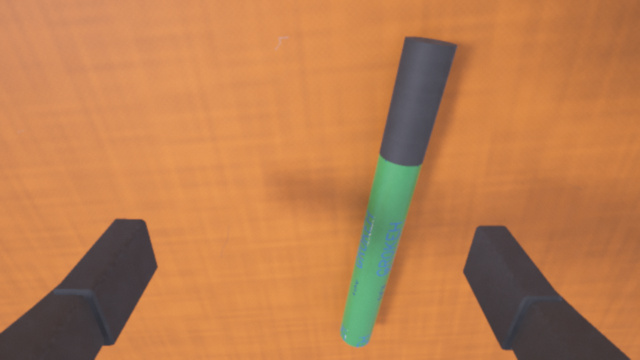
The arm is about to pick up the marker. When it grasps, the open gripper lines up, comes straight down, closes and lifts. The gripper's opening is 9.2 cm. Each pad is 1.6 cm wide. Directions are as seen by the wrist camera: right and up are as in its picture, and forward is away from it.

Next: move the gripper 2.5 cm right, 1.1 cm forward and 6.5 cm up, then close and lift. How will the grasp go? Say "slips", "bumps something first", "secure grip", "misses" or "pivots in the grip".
secure grip
